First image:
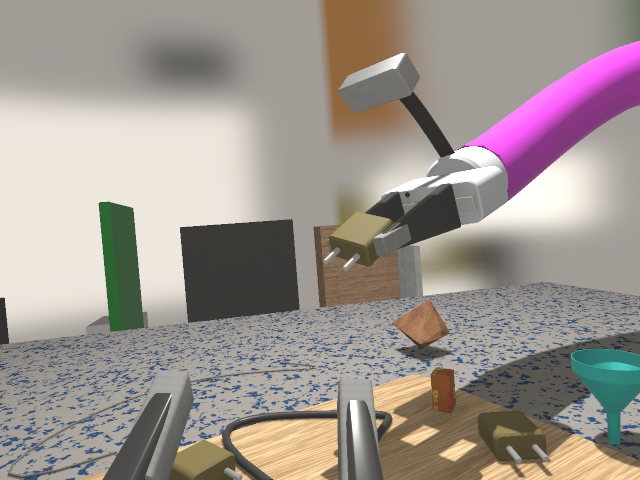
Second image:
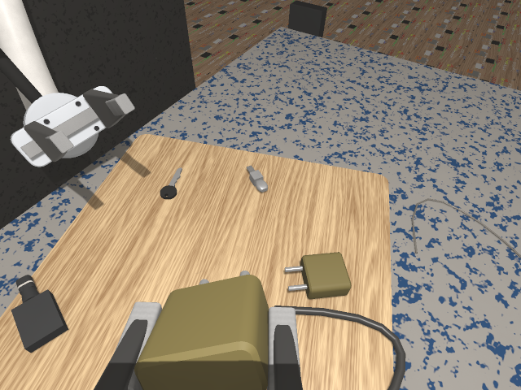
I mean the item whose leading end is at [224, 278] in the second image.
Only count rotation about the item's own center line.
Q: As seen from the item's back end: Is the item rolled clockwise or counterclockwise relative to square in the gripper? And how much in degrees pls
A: counterclockwise, 17 deg
